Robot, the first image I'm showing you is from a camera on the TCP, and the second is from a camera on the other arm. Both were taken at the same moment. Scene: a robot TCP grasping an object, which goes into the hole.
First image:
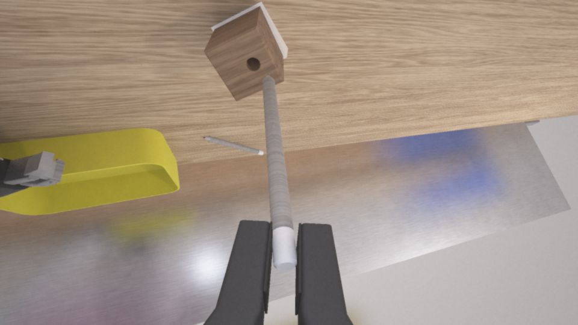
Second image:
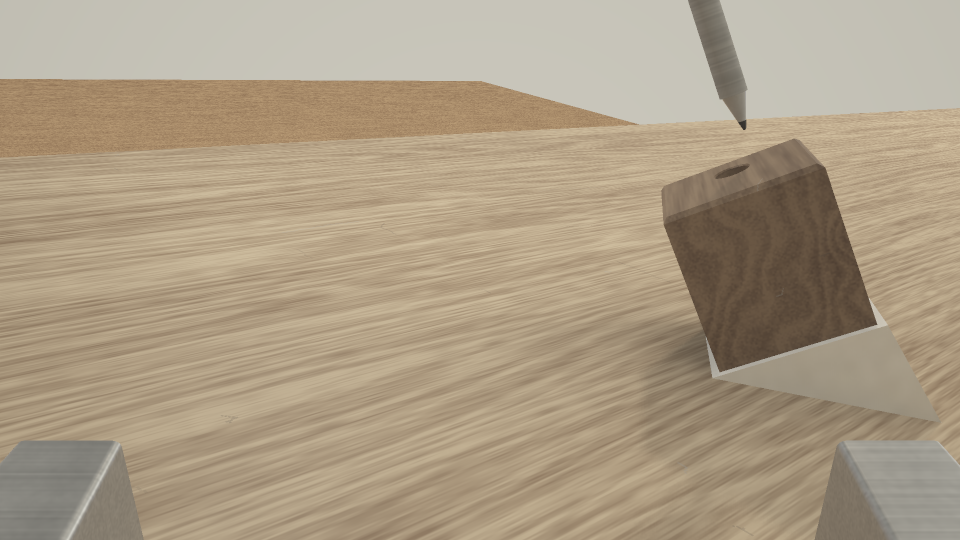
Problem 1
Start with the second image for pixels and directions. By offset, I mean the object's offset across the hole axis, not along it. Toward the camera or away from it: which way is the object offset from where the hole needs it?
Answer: Away
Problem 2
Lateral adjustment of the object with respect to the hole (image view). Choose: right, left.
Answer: Left
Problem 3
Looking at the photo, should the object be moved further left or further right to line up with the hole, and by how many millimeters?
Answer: Further left, 6.9 mm
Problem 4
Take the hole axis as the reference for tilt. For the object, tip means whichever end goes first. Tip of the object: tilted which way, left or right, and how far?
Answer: 2° to the left
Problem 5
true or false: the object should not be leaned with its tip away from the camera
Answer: false
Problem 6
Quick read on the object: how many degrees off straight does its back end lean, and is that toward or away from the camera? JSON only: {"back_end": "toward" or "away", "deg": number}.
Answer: {"back_end": "away", "deg": 4}
